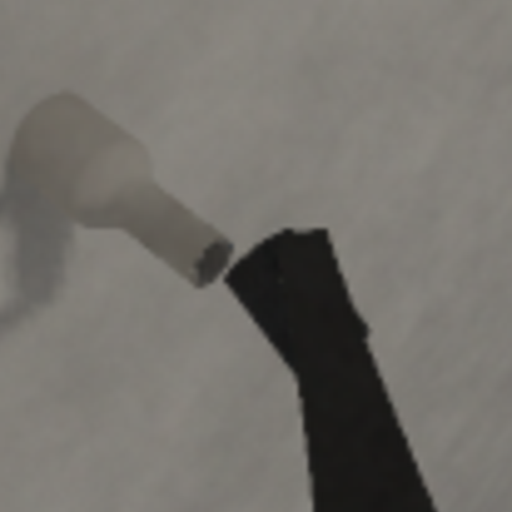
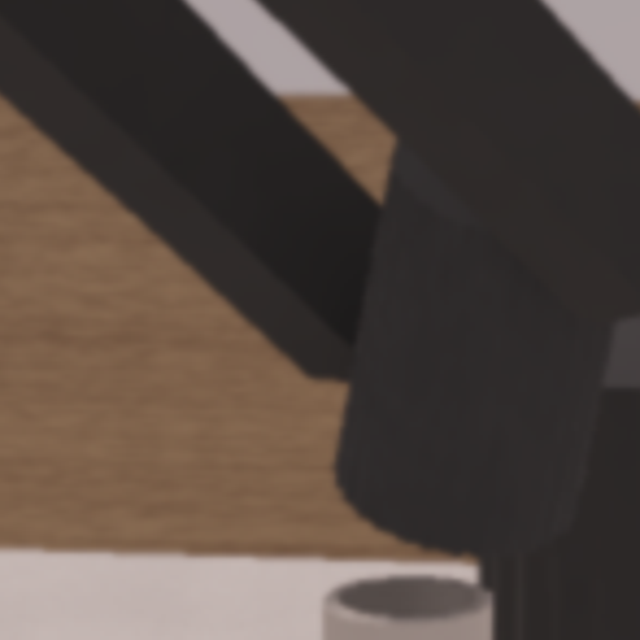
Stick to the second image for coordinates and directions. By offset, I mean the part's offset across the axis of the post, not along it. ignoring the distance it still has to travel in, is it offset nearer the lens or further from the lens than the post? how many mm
further from the lens, 5.8 mm
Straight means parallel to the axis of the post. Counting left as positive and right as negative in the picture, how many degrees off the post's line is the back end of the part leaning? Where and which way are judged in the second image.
-10°
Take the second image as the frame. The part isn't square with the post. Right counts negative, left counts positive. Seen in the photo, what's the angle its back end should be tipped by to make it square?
10°
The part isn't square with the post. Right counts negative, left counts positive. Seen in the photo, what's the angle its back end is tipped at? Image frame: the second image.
-10°
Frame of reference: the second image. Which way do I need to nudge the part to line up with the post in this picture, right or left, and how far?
Left, 3.1 mm
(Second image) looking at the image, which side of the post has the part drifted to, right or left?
right
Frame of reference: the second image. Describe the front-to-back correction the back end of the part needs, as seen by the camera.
Leaning away from the camera
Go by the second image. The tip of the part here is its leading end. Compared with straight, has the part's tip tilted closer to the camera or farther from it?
Farther from the camera.
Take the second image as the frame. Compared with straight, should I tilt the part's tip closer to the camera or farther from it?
Closer to the camera.
